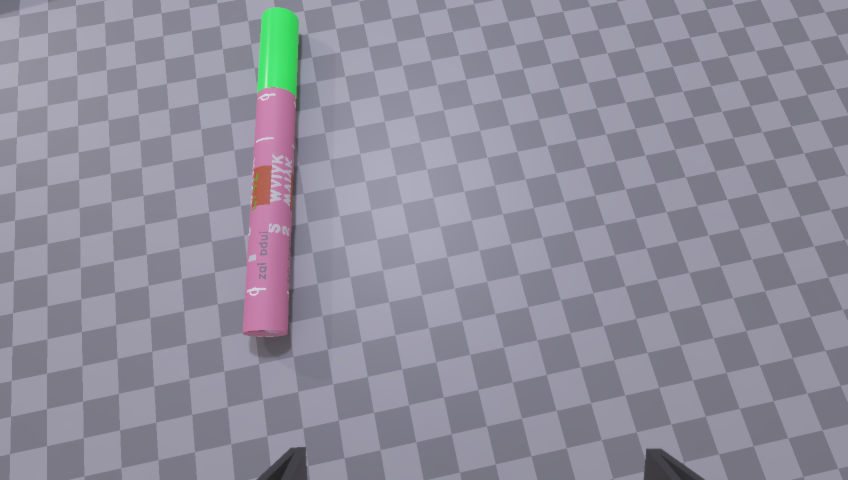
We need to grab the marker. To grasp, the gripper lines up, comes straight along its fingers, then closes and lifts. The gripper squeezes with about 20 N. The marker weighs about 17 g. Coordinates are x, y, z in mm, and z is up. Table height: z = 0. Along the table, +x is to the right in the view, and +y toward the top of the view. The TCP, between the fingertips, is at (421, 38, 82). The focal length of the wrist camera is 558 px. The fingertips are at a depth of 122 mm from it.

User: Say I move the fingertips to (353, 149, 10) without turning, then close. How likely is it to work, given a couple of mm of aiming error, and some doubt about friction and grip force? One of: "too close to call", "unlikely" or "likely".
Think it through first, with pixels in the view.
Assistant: Open fingertips: (193, 161) and (375, 160)
Their height above the table: 10 mm
Way in: clear.
The fingers overlap it by 10 mm from their tips.
Width at the pads: 15 mm
Once gripped, the pads press on it about 5° from head-on.
Weight: about 17 g
Center of mass: (273, 161)
The pads can hold that.
Answer: likely

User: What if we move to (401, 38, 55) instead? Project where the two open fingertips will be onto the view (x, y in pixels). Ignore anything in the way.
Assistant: (253, 462) and (532, 463)

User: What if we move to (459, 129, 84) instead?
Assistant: (471, 101) and (751, 100)

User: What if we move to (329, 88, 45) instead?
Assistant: (49, 287) and (285, 287)
